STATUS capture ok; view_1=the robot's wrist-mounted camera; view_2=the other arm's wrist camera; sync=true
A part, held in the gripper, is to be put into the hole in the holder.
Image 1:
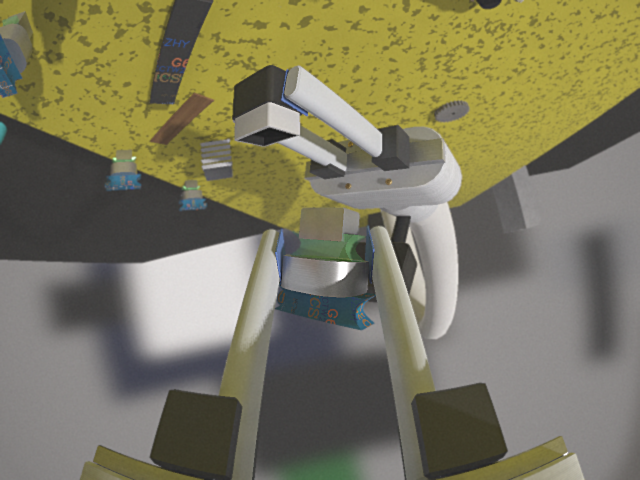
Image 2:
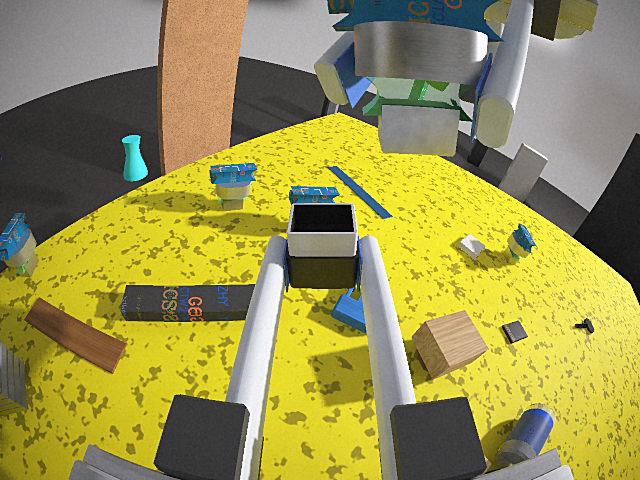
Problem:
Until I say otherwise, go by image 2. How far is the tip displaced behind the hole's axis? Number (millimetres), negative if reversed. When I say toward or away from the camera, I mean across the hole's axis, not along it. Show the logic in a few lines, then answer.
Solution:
Image 2: tip at [414, 147], hole at [322, 217]
Image 1: tip at [330, 209], hole at [266, 137]
Let g be the gap along the axis, d the offset away from image 2's camera, and s the offset to the right in image 2
s ≈ 29.0 mm
In image 2 it looks 20.7 mm out along the axis: 0.79 g + 0.61 d - 0.1 s = 20.7
In image 1 it looks 30.5 mm out along the axis: 0.95 g - 0.23 d - 0.2 s = 30.5
Solving: g = 36.2 mm, d = -8.2 mm
Answer: -8.2
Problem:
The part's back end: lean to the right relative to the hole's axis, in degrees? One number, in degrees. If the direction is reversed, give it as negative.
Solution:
-4
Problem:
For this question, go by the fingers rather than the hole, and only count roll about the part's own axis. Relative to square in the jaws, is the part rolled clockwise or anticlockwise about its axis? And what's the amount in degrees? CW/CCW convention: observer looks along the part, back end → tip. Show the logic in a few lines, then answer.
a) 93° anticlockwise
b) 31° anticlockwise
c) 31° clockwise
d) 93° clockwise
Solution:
Across its tip, its midline runs from [381, 145] to [446, 149]
Square in the fingers, that would run from [384, 141] to [446, 154]
So it's rolled about 31° anticlockwise
Answer: b
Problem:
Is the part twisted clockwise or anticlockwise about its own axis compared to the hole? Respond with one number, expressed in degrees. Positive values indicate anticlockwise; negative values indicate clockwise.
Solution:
-6
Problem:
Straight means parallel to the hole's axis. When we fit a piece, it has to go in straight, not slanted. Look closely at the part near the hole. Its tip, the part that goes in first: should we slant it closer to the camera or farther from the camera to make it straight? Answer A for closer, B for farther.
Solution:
B
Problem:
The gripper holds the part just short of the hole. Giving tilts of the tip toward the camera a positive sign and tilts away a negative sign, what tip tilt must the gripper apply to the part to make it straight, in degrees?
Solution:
-6°
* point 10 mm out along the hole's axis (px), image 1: [266, 157]
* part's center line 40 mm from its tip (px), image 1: [323, 301]
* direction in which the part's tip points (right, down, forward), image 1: [0.08, -1.00, 0.02]
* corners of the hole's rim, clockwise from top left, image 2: [294, 204], [351, 204], [354, 232], [290, 232]
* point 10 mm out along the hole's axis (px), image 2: [322, 196]
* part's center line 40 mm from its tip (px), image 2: [417, 10]
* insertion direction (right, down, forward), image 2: [0.00, 0.75, 0.67]
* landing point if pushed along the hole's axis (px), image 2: [397, 238]
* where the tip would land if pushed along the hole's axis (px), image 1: [328, 129]
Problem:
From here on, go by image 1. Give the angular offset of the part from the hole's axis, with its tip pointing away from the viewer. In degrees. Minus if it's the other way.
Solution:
3
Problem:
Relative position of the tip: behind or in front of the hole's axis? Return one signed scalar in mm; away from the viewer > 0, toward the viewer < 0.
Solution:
-9.6
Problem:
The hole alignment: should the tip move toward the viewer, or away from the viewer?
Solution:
away
